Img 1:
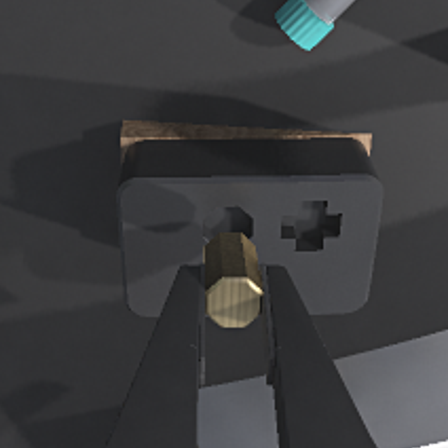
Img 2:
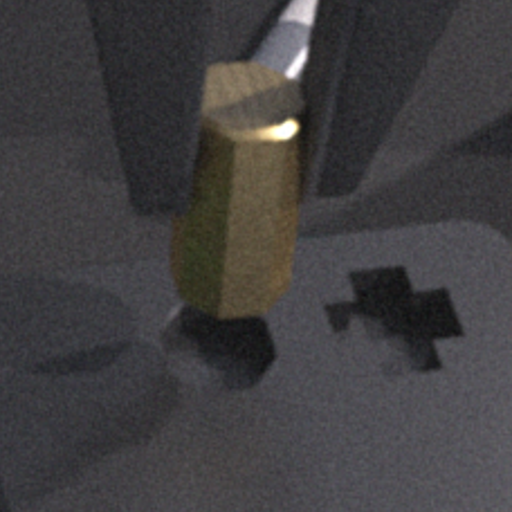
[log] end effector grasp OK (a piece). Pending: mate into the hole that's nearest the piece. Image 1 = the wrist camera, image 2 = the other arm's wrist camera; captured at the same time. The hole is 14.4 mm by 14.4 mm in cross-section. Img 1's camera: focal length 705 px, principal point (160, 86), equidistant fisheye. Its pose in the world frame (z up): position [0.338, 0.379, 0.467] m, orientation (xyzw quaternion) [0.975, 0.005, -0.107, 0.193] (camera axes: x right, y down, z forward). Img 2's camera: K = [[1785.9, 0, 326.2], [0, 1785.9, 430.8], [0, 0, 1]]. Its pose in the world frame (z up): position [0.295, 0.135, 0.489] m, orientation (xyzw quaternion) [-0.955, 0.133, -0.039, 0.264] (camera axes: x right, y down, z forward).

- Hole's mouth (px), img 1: (227, 228)
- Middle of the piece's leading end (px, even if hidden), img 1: (229, 254)
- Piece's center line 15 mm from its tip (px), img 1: (231, 279)
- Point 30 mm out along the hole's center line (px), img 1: (231, 292)
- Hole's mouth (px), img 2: (217, 344)
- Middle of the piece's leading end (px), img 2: (228, 282)
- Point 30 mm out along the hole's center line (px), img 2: (245, 193)
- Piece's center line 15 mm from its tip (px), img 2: (238, 187)
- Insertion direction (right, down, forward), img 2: [-0.16, 0.55, 0.82]
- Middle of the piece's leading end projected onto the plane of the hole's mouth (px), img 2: (217, 344)
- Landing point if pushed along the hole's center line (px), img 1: (227, 228)
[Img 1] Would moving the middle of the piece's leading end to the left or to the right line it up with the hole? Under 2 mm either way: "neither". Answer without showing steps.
neither
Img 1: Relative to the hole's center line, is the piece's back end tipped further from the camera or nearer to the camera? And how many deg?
10° nearer
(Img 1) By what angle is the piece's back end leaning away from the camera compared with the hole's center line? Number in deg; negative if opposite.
-10
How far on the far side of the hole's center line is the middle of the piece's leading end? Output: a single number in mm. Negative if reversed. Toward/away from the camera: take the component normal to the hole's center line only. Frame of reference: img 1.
0
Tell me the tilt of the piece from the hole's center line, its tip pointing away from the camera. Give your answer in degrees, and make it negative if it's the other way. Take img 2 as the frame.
-10
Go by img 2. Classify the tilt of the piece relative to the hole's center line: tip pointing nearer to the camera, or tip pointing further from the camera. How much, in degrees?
10° nearer
